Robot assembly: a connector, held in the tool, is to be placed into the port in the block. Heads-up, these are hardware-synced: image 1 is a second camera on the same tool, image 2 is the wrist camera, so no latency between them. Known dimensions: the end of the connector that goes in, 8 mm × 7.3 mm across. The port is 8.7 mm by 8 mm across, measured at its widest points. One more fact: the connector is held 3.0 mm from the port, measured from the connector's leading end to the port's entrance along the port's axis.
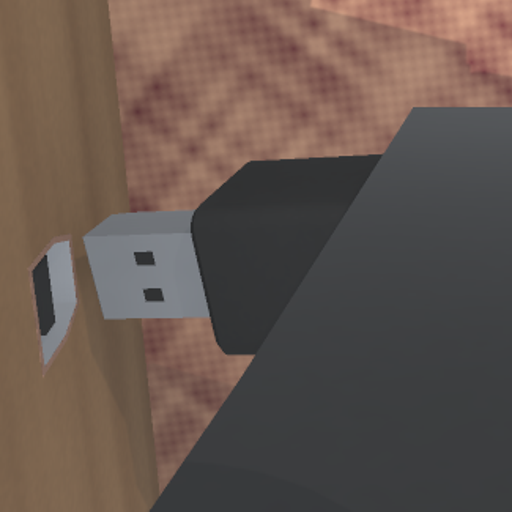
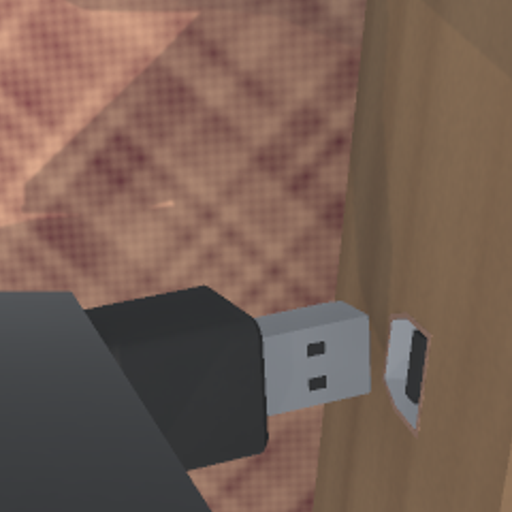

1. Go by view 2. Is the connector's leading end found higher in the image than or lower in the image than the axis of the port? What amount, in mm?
2.3 mm higher

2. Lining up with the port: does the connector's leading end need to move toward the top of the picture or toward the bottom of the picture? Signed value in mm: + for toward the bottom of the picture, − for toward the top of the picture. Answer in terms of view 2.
2.3

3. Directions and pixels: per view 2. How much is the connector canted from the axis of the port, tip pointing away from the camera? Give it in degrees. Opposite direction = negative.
11

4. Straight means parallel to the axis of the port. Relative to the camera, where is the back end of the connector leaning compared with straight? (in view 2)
Toward the camera
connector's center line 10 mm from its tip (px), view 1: [214, 255]
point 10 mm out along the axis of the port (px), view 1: [176, 290]

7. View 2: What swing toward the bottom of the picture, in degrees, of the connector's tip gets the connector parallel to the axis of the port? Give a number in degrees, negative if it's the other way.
13

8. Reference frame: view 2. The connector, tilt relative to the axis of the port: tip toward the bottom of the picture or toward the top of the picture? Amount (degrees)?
13 deg up
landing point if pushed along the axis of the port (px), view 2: [380, 341]
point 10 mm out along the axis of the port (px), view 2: [293, 363]
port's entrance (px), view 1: [56, 294]

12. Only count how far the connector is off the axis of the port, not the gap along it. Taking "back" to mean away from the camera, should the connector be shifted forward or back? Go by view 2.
forward
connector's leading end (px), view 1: [114, 258]
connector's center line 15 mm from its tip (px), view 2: [207, 371]
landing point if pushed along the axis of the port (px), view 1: [81, 259]
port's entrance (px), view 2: [404, 366]

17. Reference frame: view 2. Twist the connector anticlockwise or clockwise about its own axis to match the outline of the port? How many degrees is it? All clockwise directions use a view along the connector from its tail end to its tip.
0 deg
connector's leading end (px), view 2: [349, 340]

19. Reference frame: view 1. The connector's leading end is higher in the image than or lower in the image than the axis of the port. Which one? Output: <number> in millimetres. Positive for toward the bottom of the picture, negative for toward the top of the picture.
-3.0

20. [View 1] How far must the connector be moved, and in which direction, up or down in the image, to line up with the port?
3.0 mm down
